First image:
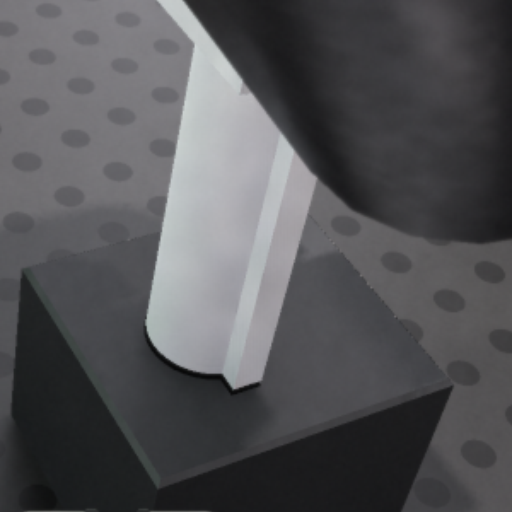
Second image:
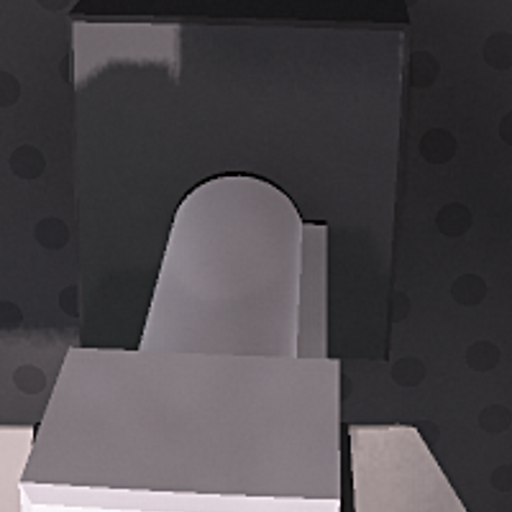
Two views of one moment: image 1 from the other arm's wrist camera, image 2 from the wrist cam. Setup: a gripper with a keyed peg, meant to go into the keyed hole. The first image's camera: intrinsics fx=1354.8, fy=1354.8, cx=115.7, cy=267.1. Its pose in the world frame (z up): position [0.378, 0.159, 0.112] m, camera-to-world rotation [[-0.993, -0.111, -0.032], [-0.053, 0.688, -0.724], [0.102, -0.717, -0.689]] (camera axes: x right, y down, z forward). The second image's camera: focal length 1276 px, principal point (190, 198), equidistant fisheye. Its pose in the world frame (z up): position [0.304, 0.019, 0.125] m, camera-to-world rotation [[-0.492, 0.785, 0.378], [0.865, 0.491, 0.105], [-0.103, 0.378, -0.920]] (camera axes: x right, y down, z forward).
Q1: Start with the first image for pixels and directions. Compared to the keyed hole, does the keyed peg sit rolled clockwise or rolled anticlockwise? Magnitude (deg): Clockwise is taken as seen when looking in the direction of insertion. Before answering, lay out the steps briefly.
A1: Across its tip, its midline runs from (158, 346) to (251, 318)
Matched to the keyed hole, that would run from (158, 346) to (251, 318)
So it's rolled about 0°
So: 0°
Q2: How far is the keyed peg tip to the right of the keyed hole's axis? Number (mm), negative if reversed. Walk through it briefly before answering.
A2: Tip at (205, 332), keyed hole at (205, 332)
Gap along the axis ≈ 0.2 mm
Pushed straight in, it lands at (205, 333)
Its miss has a component of 0.3 px to the right
Scale that way ≈ 8.02 px/mm
Offset = 0.3 / 8.02 = 0.0 mm
So: 0.0
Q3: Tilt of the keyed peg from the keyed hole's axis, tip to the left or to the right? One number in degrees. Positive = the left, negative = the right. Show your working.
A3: Tip at (205, 332)
30 mm back along its center line: (247, 146)
If it were straight, that would be at (246, 145)
The difference has a component of 1.2 px to the right
At about 9.15 px/mm, that's 1.2 / 9.15 = 0.1 mm
Its back end leans asin(0.1 / 30) = 0° that way
So: 0
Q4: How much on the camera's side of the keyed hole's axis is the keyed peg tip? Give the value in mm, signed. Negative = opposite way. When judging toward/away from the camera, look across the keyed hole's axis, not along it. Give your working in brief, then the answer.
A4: The first image: tip at (205, 332), keyed hole at (205, 332)
The second image: tip at (238, 234), keyed hole at (237, 233)
Let g be the gap along the axis, d the offset away from the first image's camera, and s the offset to the right in the first image
s ≈ 0.0 mm
In the first image it looks 0.1 mm out along the axis: 0.7 g + 0.71 d = 0.1
In the second image it looks 0.1 mm out along the axis: 0.41 g - 0.46 d - 0.79 s = 0.1
Solving: g = 0.2 mm, d = 0.0 mm
So: 0.0
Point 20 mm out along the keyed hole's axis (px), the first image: (231, 213)
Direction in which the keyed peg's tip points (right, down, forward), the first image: [-0.11, 0.71, 0.69]
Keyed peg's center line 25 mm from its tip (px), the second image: (222, 338)
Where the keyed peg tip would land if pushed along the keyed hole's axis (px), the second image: (238, 234)
